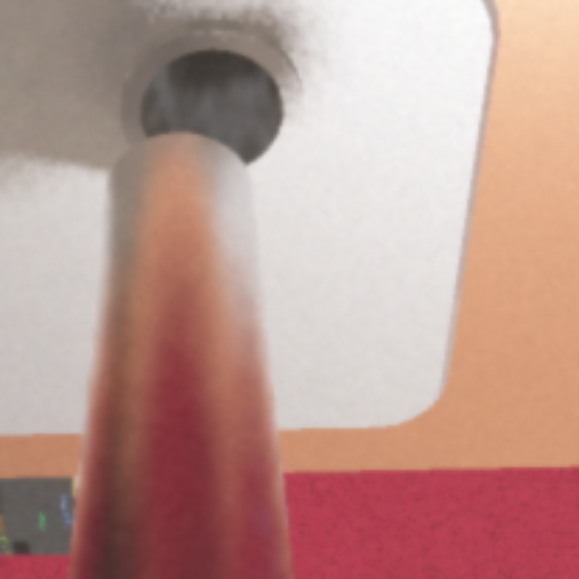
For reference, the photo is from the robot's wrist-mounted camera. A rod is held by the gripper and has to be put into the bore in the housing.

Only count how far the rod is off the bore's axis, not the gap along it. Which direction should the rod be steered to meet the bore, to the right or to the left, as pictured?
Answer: It should be steered to the right.
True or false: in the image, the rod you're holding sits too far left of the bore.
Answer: True
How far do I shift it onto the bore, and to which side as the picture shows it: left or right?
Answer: 4.6 mm to the right
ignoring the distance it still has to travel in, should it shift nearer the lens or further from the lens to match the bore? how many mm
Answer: nearer the lens, 3.7 mm
